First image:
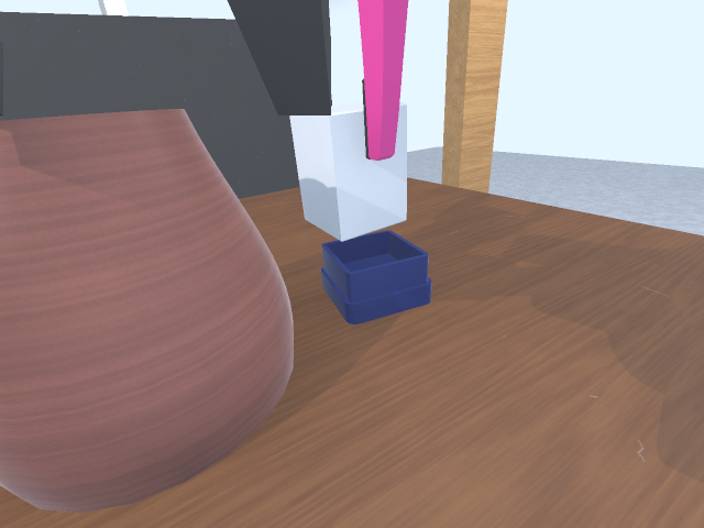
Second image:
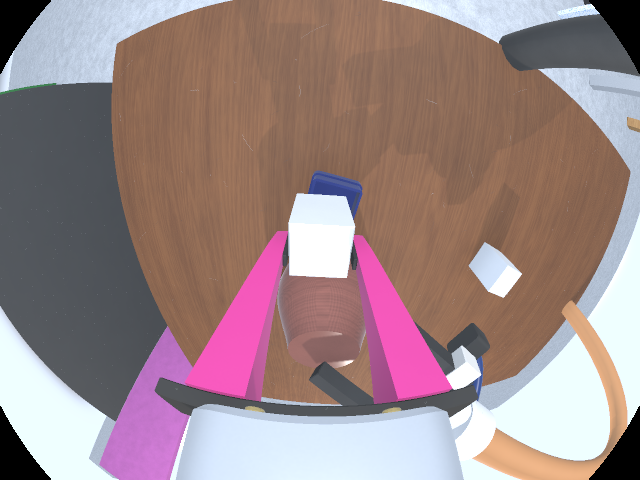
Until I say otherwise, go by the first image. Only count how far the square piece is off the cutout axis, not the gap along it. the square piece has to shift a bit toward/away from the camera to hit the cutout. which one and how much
toward, 6 mm
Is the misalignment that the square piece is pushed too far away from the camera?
Yes
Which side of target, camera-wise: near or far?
Far.
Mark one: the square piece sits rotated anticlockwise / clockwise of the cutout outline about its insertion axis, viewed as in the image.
anticlockwise
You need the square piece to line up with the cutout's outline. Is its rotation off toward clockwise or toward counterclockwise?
It's off toward counterclockwise.
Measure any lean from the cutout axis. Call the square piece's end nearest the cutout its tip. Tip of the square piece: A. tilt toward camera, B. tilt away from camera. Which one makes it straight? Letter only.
A
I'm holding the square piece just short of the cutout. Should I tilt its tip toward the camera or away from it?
Toward the camera.
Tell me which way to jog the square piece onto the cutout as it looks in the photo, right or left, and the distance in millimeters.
Right, 8 millimeters
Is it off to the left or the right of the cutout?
left
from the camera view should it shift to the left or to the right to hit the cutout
to the right
